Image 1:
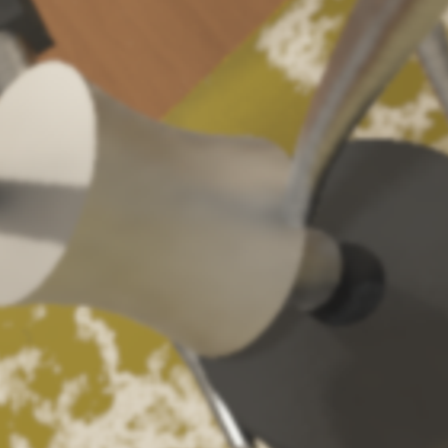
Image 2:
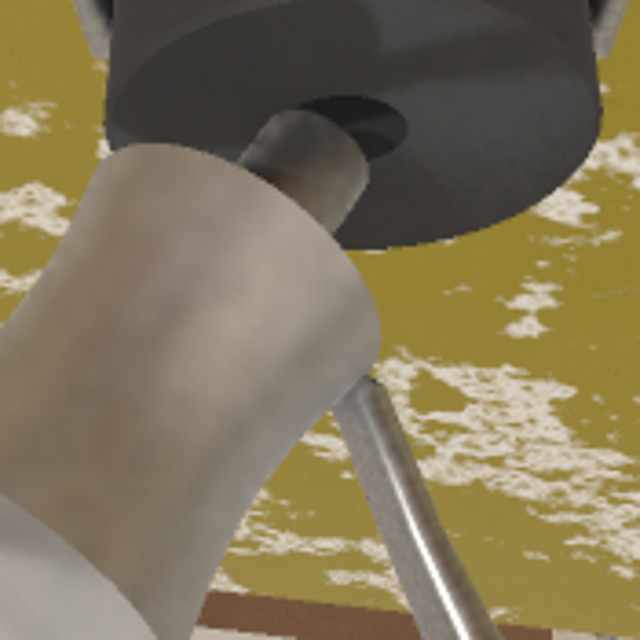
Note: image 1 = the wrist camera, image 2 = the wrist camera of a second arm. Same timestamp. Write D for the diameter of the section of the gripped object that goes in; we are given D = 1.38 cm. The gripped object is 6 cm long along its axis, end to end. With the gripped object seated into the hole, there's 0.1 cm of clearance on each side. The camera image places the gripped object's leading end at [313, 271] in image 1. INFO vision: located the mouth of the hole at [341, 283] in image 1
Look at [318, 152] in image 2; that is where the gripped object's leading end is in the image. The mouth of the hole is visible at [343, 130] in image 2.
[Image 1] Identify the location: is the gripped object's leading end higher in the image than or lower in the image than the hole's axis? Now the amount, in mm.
Higher, 1.2 mm
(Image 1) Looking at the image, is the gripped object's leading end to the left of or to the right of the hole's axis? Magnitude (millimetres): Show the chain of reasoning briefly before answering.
Tip at [313, 271], hole at [341, 283]
Gap along the axis ≈ 4.5 mm
Pushed straight in, it lands at [320, 280]
Its miss has a component of 21.3 px to the left
Scale that way ≈ 5.63 px/mm
Offset = 21.3 / 5.63 = 3.8 mm
So: Left, 3.8 mm
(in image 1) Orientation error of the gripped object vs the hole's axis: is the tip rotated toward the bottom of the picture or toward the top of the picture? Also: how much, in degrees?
Up, 1°
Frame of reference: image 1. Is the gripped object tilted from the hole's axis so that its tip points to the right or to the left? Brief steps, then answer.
Tip at [313, 271]
50 mm back along its center line: [78, 200]
If it were straight, that would be at [225, 144]
The difference has a component of 166.1 px to the left
At about 6.46 px/mm, that's 166.1 / 6.46 = 25.7 mm
Its back end leans asin(25.7 / 50) = 31° that way, so its tip points to the right
So: Right
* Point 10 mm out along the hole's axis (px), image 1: [327, 263]
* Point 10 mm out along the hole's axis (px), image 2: [344, 204]
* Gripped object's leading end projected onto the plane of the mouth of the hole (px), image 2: [318, 119]
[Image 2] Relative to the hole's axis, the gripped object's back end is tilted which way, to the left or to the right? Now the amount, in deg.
Left, 29°
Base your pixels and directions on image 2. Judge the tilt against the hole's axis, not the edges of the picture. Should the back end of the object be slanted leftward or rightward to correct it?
It should be slanted rightward.
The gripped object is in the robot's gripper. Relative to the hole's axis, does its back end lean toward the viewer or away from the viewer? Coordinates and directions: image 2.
Toward
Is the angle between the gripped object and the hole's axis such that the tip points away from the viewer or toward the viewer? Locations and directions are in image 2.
Away
